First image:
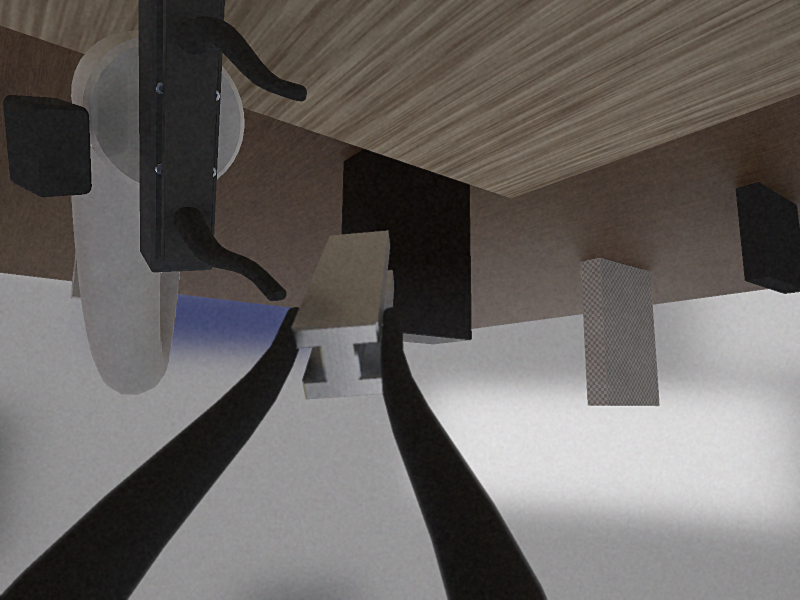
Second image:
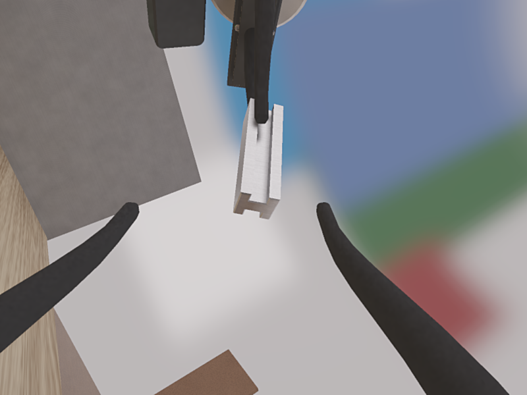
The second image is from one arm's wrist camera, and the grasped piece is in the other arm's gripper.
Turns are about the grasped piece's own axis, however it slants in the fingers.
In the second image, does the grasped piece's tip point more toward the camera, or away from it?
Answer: toward
